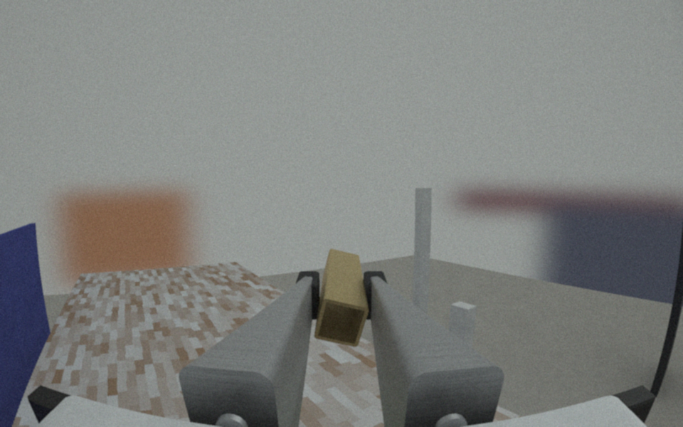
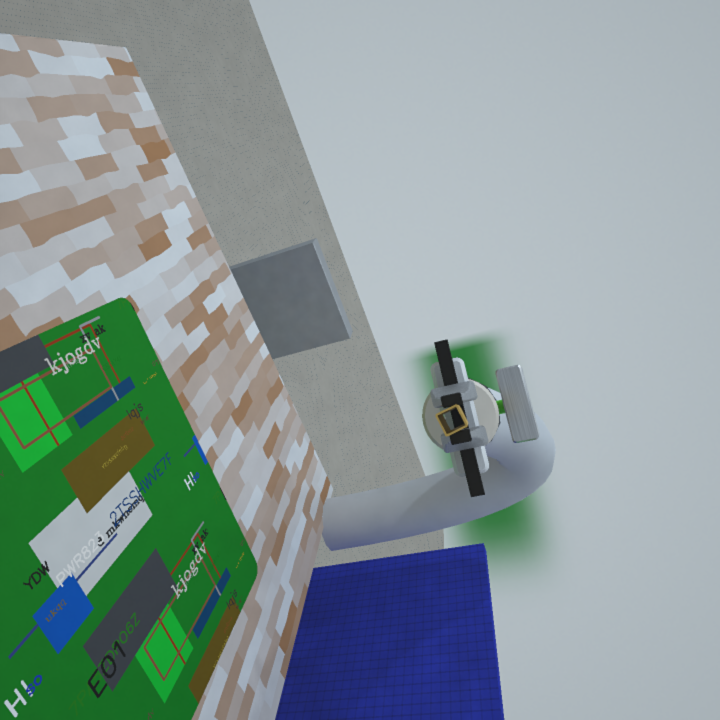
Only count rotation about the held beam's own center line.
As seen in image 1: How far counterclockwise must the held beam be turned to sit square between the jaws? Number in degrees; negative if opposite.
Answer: 14
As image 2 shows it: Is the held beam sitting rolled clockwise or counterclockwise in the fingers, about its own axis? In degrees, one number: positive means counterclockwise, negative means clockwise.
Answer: 14
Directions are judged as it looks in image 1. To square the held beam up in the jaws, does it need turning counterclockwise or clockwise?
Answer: counterclockwise
